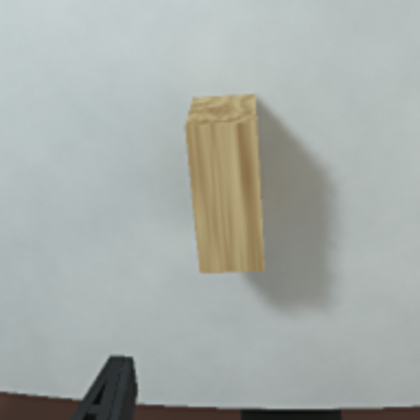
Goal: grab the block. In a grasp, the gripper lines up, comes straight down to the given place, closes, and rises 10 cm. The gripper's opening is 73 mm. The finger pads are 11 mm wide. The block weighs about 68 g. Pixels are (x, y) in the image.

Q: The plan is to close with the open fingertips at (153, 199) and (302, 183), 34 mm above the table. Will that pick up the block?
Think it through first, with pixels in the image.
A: Way in: clear.
The fingers overlap it by 13 mm from their tips.
Width at the pads: 32 mm
Once gripped, the pads press on it head-on.
Weight: about 68 g
Center of mass: (227, 182), 0 mm horizontally from the middle of where it's gripped
The pads can hold that.
Answer: Yes
